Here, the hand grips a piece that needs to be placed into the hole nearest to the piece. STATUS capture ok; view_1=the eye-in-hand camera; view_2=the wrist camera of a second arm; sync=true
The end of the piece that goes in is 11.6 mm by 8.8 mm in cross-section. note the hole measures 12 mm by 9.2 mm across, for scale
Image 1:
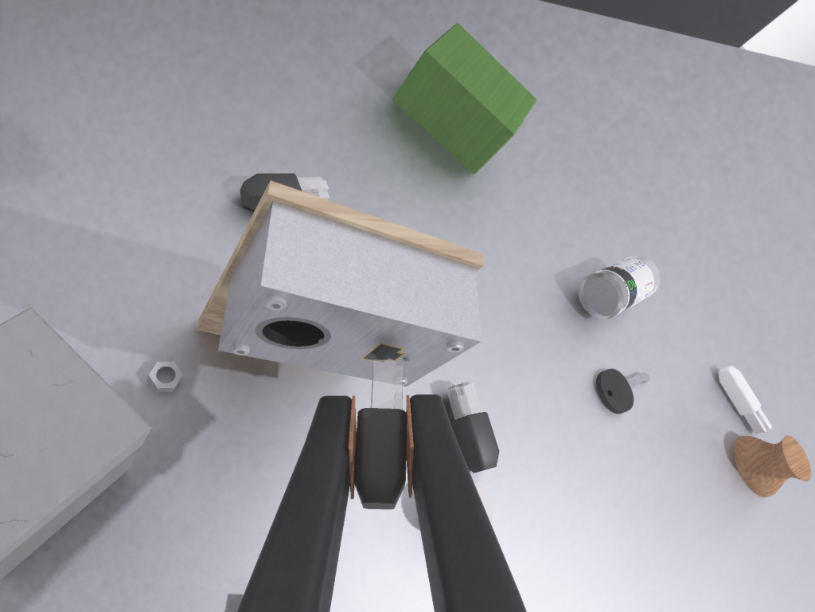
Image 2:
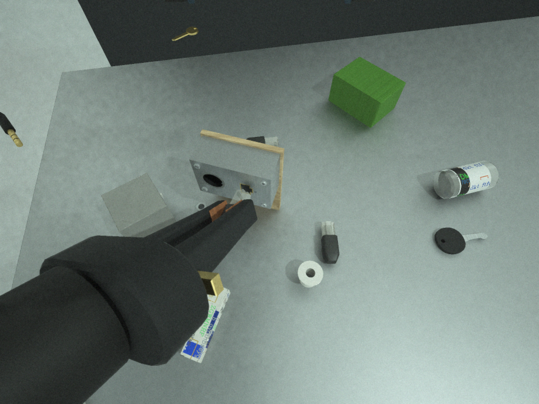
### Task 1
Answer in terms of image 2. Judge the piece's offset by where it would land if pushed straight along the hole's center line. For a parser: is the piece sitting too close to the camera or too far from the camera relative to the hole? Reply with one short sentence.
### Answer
It is too close to the camera.
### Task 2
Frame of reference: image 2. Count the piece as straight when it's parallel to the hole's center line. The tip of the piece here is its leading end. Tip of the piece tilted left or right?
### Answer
Right
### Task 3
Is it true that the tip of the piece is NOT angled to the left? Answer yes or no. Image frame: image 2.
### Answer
yes
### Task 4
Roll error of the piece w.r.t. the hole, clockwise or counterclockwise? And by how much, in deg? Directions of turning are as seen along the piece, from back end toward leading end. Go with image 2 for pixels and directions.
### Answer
28 degrees counterclockwise
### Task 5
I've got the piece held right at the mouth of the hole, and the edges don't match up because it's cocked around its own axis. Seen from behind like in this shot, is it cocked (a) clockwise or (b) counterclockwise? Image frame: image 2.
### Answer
b
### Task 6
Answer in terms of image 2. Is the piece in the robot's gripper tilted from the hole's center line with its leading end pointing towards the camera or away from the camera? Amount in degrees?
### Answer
1 degree away
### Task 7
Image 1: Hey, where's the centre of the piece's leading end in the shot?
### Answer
(384, 367)
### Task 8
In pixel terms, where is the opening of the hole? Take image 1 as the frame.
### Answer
(382, 353)
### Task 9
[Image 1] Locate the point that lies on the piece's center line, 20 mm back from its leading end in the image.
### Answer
(381, 433)
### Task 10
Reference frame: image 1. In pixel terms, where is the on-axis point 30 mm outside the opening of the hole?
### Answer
(380, 453)
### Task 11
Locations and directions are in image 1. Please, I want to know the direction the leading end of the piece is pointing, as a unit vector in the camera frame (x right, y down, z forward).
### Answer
[0.02, -0.86, 0.52]
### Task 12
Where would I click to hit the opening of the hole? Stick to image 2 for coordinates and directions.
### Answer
(245, 189)
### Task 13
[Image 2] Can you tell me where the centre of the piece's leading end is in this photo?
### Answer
(244, 193)
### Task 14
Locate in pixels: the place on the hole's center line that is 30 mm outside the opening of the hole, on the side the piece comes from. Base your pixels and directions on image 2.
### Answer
(232, 221)
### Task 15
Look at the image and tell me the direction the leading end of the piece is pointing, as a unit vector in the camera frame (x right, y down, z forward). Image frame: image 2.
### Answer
[0.33, -0.80, 0.51]
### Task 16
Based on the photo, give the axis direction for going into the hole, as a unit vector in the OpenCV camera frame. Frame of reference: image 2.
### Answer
[0.29, -0.82, 0.49]
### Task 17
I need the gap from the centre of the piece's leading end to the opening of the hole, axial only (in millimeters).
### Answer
5
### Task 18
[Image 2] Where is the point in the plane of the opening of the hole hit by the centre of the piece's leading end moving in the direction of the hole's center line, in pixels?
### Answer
(246, 188)
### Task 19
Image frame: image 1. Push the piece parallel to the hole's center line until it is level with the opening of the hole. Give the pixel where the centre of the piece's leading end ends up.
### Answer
(384, 353)
